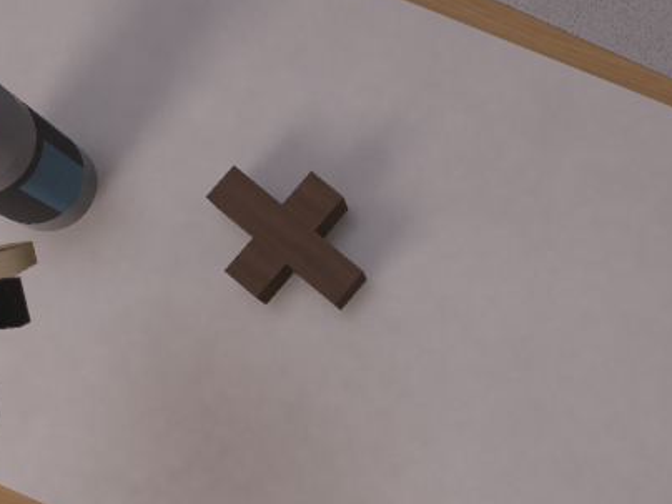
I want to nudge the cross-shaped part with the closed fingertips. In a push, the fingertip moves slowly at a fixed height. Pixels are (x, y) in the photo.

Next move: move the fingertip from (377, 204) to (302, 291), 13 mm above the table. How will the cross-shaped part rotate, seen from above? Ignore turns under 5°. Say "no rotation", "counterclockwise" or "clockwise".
clockwise
